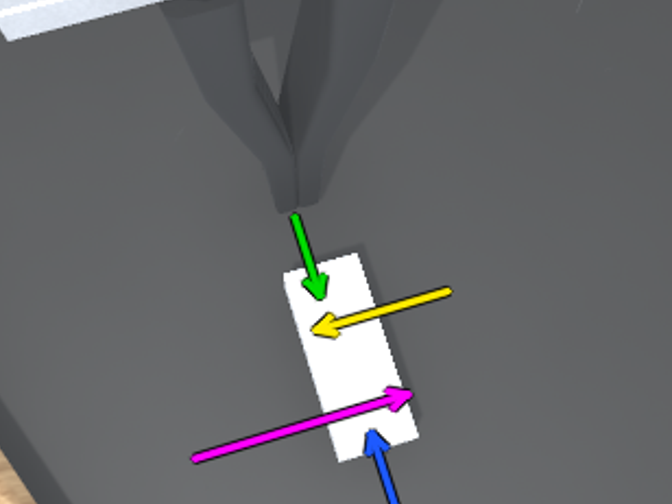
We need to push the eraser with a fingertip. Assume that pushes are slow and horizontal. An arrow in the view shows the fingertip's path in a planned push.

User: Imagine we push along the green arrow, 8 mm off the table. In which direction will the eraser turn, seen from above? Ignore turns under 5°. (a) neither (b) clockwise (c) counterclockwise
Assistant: a
